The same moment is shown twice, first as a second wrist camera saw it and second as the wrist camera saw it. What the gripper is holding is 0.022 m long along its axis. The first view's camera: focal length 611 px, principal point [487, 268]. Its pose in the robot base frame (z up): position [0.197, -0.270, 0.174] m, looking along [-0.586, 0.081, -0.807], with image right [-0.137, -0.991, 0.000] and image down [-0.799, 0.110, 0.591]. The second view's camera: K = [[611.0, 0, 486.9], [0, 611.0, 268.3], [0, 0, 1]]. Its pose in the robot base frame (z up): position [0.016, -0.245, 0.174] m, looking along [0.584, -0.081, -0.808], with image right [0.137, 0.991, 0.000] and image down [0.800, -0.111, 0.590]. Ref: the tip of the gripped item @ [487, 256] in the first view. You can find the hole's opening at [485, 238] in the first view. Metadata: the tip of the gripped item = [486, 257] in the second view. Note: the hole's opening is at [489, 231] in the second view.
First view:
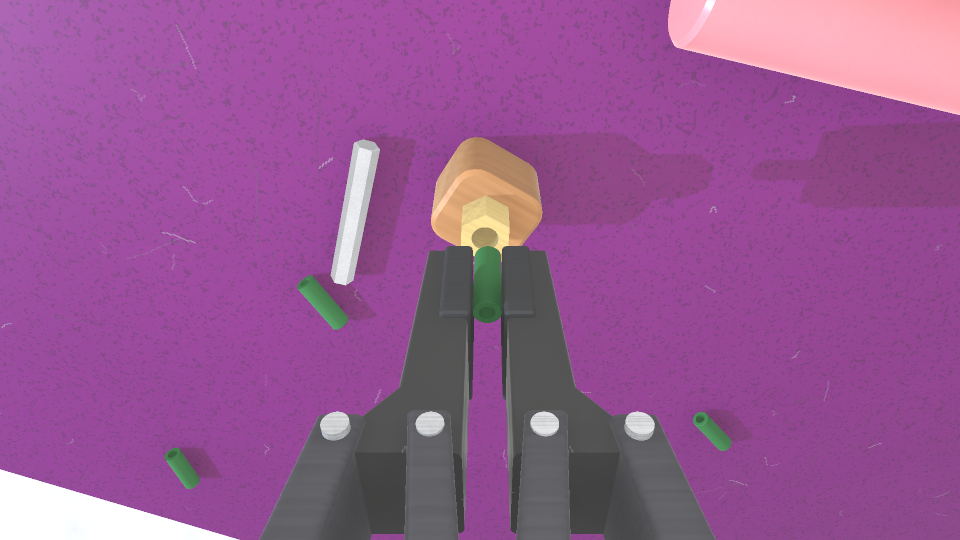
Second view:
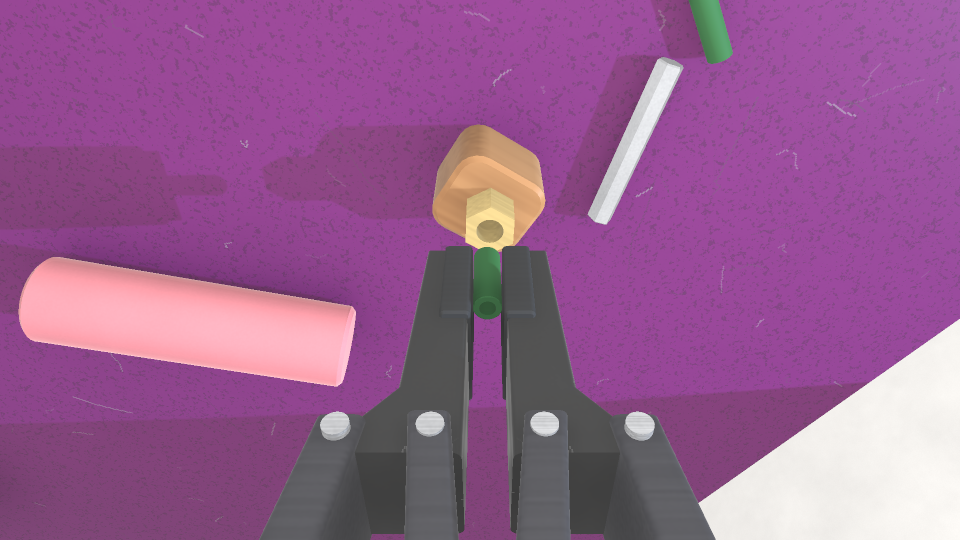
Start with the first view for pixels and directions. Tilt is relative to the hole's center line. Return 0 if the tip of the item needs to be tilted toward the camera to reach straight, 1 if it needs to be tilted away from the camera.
1
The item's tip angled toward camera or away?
toward
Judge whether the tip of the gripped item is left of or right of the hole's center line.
right
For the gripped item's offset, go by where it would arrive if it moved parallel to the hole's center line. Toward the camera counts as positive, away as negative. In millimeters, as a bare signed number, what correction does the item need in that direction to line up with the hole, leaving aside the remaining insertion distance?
-1.4
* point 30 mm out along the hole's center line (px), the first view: [484, 308]
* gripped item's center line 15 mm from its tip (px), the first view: [487, 294]
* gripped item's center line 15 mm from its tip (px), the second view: [487, 291]
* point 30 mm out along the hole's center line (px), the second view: [490, 300]
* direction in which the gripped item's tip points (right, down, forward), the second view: [-0.01, -0.56, 0.83]
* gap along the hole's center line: 10.6 mm
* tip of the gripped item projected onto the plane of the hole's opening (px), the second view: [486, 235]
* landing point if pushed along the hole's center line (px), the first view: [487, 234]
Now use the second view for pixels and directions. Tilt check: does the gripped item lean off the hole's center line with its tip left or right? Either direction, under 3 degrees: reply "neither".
neither
